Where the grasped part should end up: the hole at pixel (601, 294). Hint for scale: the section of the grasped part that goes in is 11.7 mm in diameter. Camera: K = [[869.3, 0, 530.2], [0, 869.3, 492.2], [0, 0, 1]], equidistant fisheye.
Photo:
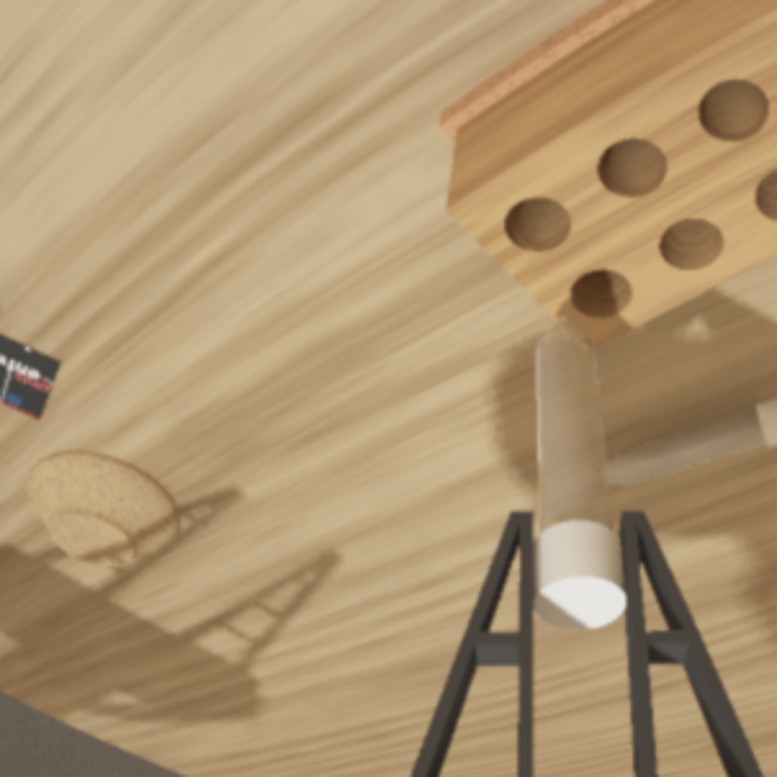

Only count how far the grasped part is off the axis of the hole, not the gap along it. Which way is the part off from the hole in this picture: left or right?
left
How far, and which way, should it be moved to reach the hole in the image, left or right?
8.3 mm right
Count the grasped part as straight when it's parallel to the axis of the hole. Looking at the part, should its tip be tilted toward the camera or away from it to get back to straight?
toward
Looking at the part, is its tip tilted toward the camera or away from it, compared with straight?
away
